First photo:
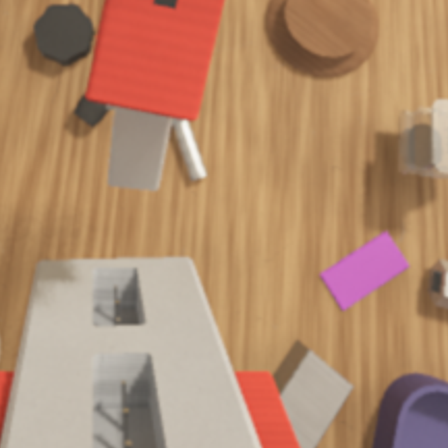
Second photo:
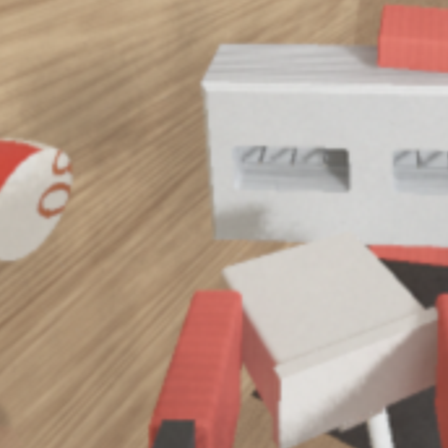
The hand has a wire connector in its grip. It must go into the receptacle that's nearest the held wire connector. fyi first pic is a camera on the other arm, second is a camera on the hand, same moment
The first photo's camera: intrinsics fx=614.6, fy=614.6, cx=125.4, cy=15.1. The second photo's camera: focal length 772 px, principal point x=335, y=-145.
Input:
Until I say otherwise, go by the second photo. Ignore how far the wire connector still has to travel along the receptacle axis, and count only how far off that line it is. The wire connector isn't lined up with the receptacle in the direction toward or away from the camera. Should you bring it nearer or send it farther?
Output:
Farther

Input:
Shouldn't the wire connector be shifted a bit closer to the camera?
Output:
No

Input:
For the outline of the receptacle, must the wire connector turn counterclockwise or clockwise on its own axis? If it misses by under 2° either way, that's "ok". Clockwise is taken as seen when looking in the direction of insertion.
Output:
counterclockwise

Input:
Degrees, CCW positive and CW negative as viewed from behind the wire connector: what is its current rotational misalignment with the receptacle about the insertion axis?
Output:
-5°

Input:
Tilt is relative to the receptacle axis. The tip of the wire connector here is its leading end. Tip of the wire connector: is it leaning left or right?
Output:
Left.

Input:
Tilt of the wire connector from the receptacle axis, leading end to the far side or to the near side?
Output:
far side
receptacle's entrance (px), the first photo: x=117, y=293
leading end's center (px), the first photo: x=135, y=141
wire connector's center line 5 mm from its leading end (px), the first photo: x=138, y=121
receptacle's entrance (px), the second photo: x=291, y=169
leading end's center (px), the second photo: x=288, y=274
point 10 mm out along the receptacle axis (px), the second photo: x=282, y=204
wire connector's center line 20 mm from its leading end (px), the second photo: x=358, y=370
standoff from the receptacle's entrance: 29.3 mm
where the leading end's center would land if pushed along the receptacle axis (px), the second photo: x=311, y=155
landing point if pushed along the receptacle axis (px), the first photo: x=134, y=304

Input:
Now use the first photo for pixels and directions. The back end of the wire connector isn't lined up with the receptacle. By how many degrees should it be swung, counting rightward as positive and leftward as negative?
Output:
-5°

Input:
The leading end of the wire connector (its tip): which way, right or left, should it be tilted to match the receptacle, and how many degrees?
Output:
Right, 5°

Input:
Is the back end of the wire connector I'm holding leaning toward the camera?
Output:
Yes.

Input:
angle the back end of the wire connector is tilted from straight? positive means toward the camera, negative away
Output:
+33°
